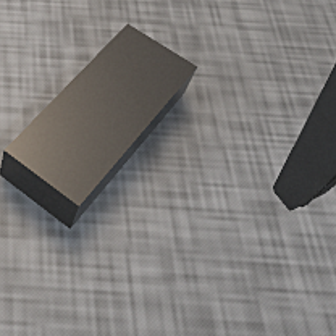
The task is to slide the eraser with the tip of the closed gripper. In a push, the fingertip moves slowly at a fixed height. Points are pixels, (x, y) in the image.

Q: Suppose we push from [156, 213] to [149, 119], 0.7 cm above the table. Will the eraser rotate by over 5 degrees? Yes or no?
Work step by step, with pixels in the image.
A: In the image, it goes mostly up.
The center of mass is at [100, 119]. Projected to the push's height, it's at [102, 115].
The push's line passes right of the center of mass.
Pushing up, right of the center of mass, turns it counterclockwise.
Answer: Yes
